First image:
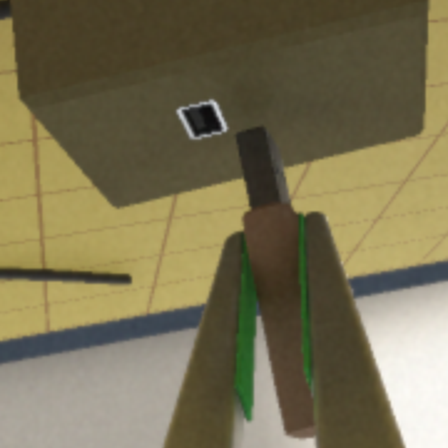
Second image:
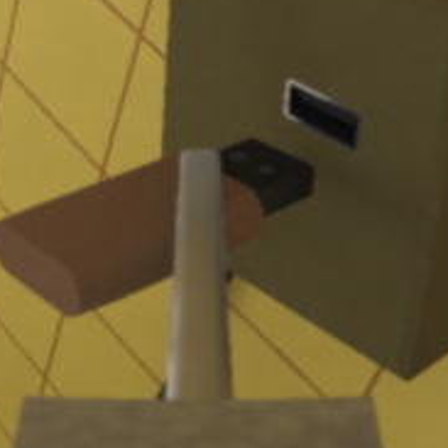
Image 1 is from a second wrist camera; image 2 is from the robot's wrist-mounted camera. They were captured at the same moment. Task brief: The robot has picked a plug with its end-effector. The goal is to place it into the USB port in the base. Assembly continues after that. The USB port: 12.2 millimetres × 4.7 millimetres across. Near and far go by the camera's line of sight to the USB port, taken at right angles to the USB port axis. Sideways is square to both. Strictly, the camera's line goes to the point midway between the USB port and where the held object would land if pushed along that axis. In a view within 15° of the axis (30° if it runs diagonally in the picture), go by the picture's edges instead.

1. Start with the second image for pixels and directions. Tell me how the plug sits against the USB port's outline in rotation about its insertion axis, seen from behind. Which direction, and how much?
Counterclockwise, 5 degrees
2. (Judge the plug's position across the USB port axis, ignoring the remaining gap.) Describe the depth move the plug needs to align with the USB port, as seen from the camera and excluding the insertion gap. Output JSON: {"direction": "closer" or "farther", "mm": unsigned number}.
{"direction": "closer", "mm": 6.5}
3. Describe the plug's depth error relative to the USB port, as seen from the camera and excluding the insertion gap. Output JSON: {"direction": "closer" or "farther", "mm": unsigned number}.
{"direction": "farther", "mm": 6.5}
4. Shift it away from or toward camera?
Toward
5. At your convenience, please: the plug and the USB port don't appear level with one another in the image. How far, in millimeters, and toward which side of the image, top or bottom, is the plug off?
Toward the bottom, 3.9 mm
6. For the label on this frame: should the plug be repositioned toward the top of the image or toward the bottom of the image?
Top
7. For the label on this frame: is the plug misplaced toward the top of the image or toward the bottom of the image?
Bottom
